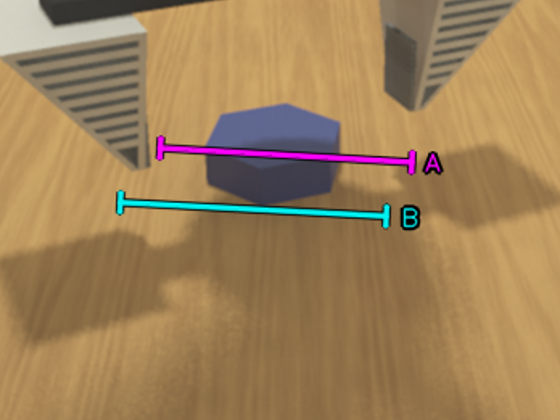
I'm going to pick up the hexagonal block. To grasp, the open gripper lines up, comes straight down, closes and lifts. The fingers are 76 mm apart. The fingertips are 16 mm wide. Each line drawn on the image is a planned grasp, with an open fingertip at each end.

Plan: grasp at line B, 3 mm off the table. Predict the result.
It slips out as the fingers close.
